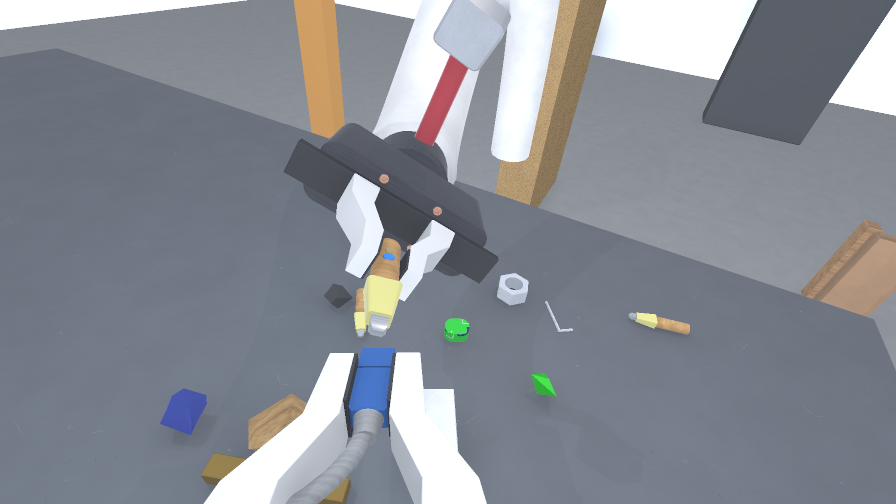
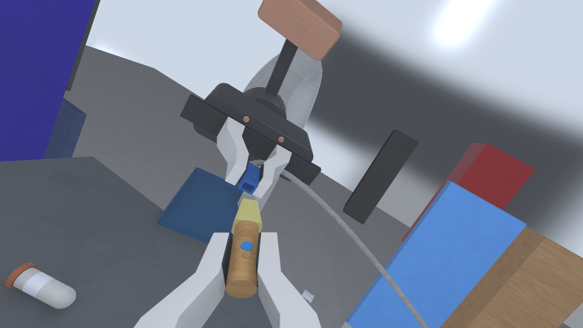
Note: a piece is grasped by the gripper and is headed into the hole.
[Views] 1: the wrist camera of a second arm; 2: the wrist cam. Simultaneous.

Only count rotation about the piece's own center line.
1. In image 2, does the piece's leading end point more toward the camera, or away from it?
Away

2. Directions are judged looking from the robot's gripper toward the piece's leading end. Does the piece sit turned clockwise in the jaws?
Yes

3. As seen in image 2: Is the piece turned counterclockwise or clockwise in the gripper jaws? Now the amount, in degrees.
Clockwise, 15.1 deg

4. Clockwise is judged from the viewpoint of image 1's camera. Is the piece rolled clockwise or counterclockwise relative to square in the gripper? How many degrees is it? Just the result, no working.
Counterclockwise, 15.1 deg

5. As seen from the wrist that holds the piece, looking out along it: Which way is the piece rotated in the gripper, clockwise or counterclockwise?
Clockwise
